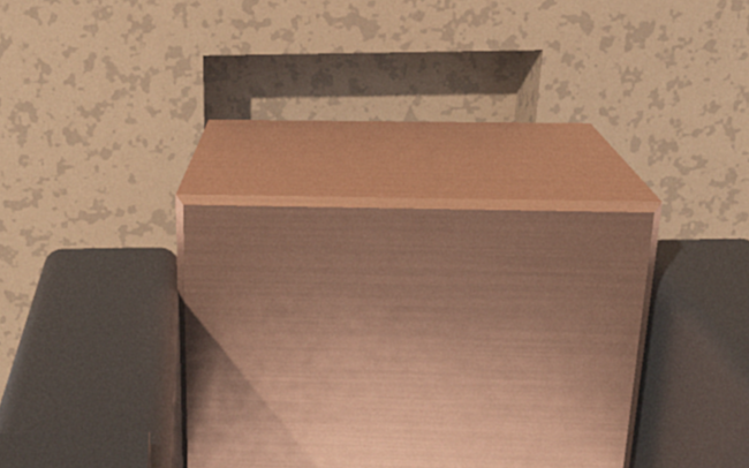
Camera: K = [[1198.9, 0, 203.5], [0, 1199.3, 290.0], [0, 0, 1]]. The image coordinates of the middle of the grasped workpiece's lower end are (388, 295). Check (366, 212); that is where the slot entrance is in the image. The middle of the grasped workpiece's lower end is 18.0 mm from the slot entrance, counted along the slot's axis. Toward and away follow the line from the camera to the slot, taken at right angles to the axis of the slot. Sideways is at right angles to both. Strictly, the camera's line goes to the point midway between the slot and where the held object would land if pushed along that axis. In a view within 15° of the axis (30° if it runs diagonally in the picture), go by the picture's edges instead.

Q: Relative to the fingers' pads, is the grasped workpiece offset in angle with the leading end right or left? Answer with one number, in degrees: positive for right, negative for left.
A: 6

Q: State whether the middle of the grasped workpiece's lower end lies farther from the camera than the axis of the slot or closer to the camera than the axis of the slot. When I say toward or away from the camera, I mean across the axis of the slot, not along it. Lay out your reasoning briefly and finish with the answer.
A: Leading end at (388, 295), slot at (366, 212)
Gap along the axis ≈ 18.0 mm
Pushed straight in, it lands at (366, 230)
Its miss has a component of 17.8 px farther from the camera
Scale that way ≈ 8.1 px/mm
Offset = 17.8 / 8.1 = 2.2 mm
=> farther

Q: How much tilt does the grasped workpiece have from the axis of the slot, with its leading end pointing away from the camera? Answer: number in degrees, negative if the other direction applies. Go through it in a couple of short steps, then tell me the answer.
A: If it were straight, the grasped workpiece would be seen about 26° from end-on
It's seen about 21° from end-on
Its tail end leans 26 - 21 = 5° closer to the camera, so its leading end points farther from the camera
=> 5

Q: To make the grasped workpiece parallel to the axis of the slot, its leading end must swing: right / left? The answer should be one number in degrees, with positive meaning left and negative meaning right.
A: 4
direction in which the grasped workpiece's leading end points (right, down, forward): [0.10, -0.35, 0.93]
